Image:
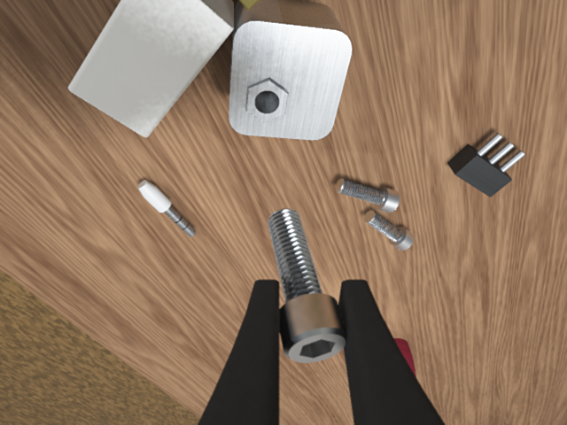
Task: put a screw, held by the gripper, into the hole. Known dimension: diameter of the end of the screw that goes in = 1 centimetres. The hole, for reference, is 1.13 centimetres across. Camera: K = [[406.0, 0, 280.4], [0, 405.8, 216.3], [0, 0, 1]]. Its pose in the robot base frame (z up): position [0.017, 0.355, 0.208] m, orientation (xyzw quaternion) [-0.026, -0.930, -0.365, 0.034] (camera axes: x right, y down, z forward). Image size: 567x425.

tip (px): (283, 219)
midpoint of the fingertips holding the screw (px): (309, 293)

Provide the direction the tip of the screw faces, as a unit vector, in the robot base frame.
[0.10, -0.05, -0.99]
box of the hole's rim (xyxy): [254, 90, 279, 113]
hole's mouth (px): (267, 102)

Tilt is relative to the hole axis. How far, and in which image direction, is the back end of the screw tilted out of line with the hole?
5° to the right

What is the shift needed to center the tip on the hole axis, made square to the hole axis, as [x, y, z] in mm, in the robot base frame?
[0.5, 1.9, 0.0]
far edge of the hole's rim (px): (268, 113)

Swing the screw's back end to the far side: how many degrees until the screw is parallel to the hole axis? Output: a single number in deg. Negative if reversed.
-3

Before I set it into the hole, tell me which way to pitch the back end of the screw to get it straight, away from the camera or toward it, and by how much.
Toward the camera by 3°
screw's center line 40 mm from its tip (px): (315, 340)

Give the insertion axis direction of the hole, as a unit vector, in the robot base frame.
[0.00, 0.00, -1.00]
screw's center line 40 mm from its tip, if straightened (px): (298, 338)
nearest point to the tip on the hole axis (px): (281, 223)
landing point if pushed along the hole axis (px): (268, 98)

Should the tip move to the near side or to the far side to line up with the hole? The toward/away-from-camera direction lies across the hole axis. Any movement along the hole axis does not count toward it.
far side
